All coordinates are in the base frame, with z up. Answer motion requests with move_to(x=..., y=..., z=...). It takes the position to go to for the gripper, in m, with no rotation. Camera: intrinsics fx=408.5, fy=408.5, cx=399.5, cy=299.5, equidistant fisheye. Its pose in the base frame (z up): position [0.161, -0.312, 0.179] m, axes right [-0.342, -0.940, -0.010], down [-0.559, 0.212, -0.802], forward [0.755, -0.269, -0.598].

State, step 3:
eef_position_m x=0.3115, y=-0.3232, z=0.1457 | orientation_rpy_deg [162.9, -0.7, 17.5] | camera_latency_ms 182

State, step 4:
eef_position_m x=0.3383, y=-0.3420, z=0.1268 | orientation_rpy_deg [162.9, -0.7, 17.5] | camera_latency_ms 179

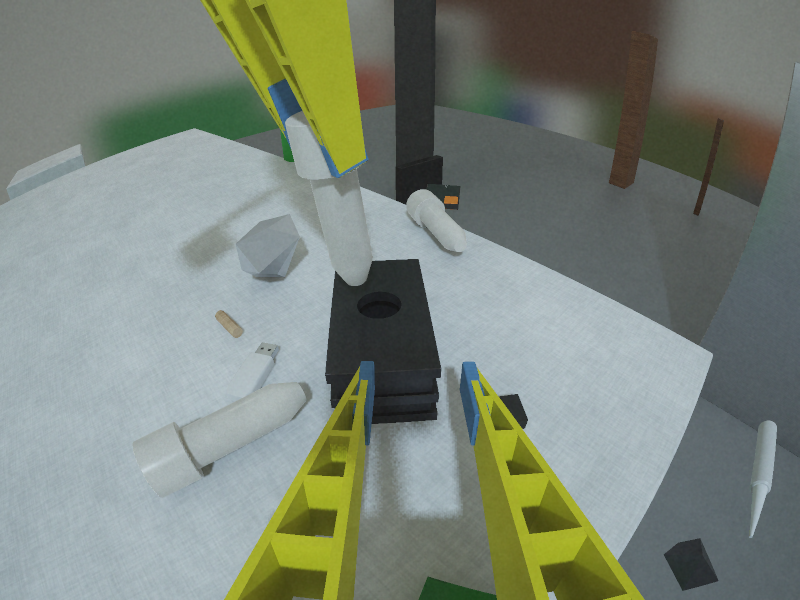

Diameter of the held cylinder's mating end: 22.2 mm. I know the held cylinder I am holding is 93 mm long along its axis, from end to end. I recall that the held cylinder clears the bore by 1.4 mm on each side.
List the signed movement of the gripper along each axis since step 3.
x=0.0268, y=-0.0188, z=-0.0189

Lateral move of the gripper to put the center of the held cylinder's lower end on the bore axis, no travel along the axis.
move_to(x=0.3319, y=-0.3523, z=0.1268)

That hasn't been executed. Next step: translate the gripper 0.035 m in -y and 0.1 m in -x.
move_to(x=0.2383, y=-0.3770, z=0.1268)
